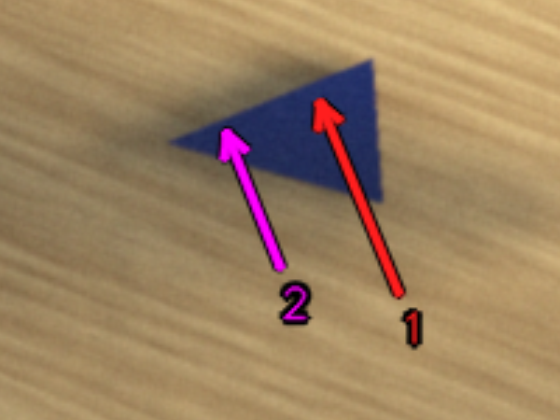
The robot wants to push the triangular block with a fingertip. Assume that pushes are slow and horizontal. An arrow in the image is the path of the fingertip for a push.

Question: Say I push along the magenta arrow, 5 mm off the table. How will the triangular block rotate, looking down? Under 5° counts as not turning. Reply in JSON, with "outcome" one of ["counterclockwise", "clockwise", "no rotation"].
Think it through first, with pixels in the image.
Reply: The push goes from (280, 266) to (226, 132).
In the image, it goes mostly up.
The center of mass is at (307, 136).
The push's line passes left of the center of mass.
Pushing up, left of the center of mass, turns it clockwise.
Answer: {"outcome": "clockwise"}
